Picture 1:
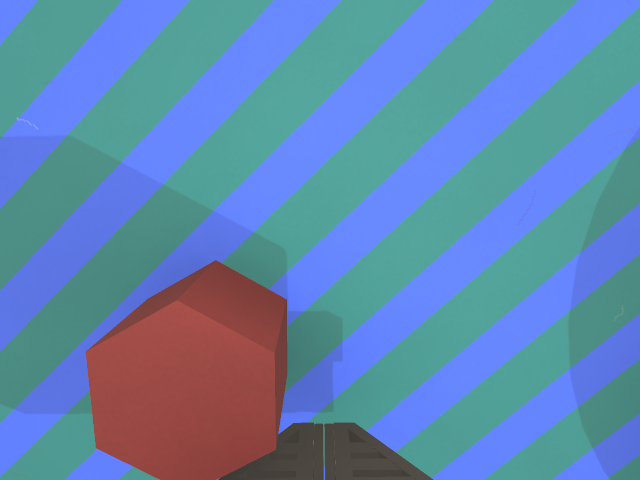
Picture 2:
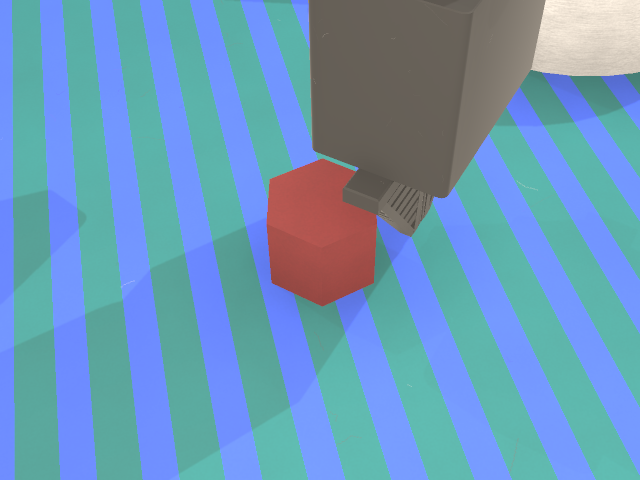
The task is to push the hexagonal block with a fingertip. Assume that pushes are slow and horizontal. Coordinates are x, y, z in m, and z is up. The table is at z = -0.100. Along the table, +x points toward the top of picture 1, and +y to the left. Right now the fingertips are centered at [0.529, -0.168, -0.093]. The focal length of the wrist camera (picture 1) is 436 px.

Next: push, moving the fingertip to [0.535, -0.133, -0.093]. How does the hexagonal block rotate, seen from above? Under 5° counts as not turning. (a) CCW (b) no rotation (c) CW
c
